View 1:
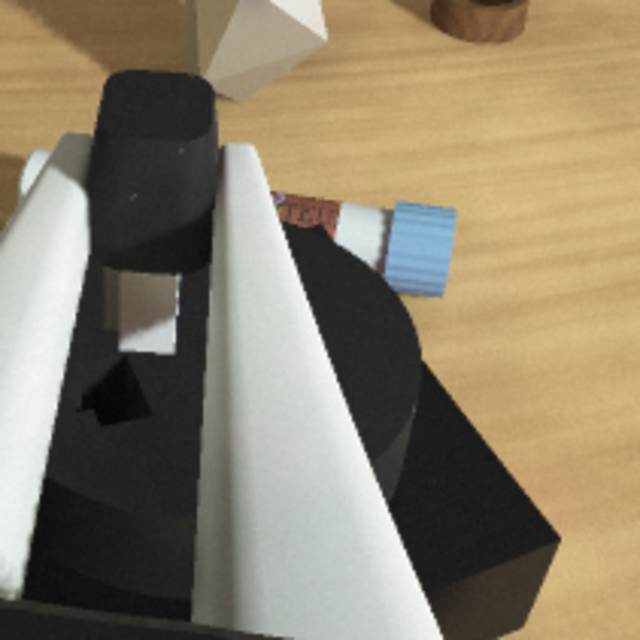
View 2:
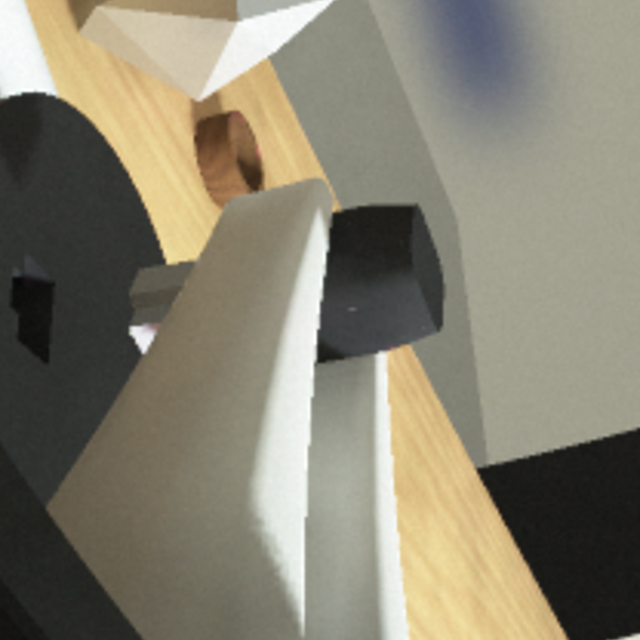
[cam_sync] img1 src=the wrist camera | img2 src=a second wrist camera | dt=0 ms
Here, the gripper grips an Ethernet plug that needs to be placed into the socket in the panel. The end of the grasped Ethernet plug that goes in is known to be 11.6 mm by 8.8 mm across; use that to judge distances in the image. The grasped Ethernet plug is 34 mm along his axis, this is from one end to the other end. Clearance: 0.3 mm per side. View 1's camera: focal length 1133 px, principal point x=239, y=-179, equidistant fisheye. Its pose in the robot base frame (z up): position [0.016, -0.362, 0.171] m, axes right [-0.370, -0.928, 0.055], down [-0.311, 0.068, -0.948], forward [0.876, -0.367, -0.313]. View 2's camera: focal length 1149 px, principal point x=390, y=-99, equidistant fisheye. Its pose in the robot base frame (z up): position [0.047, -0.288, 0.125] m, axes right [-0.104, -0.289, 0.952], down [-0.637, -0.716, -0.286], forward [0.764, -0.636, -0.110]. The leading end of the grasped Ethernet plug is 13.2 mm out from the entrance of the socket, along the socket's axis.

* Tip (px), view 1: x=150, y=319
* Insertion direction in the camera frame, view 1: [-0.05, 0.95, 0.31]
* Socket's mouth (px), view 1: x=113, y=389
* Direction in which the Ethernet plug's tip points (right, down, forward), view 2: [-0.95, 0.26, 0.16]
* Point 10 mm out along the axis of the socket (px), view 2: x=109, y=295
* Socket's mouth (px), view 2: x=36, y=309
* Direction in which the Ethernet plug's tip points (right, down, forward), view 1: [-0.06, 0.93, 0.37]
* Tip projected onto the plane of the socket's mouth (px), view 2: x=55, y=336
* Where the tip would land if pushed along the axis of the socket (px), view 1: x=149, y=389
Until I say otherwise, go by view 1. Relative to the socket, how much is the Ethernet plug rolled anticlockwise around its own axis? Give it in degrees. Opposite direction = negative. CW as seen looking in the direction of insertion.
-22.6
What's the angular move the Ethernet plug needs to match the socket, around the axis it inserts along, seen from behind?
22.6 degrees counterclockwise
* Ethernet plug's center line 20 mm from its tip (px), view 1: x=153, y=202
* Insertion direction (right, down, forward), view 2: [-0.95, 0.29, 0.11]
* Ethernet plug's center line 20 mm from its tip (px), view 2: x=307, y=290
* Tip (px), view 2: x=150, y=317
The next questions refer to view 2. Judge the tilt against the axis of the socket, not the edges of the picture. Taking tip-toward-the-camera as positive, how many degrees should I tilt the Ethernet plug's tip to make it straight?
2.4 degrees
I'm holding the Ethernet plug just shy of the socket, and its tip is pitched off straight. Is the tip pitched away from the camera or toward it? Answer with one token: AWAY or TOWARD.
AWAY
